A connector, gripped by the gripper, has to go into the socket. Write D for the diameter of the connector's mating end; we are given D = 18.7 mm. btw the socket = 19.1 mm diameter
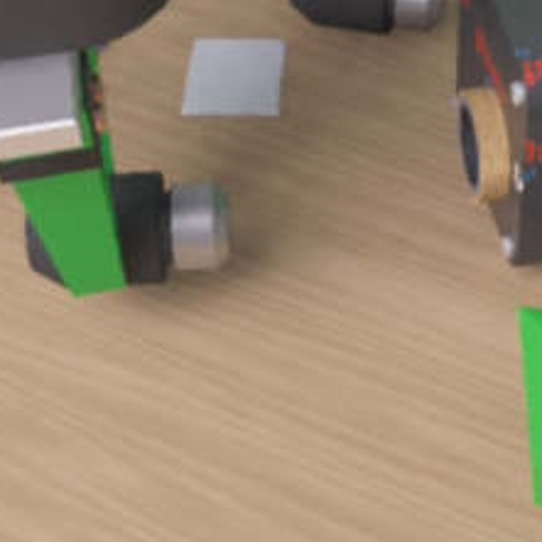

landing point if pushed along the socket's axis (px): [483, 189]
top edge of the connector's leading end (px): [227, 193]
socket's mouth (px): [469, 146]
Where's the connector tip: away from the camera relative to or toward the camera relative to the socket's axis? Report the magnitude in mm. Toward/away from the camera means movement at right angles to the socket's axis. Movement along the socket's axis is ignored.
Unclear from this view: probably between 16.0 mm toward and 4.0 mm toward. A closer look or another angle would help.
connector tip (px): [228, 223]
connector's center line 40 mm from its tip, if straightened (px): [38, 248]
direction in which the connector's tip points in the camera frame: [1.00, -0.05, 0.06]
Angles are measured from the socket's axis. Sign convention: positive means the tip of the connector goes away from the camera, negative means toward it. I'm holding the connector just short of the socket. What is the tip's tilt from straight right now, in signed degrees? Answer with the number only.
-5
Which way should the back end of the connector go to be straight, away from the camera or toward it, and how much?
Toward the camera, 5 degrees.
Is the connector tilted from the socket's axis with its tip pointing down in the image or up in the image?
down
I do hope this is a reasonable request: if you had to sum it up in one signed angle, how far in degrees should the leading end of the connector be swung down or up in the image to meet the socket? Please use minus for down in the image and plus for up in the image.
+4°
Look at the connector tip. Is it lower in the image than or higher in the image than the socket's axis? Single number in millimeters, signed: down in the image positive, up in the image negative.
10.0
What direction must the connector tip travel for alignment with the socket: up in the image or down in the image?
up
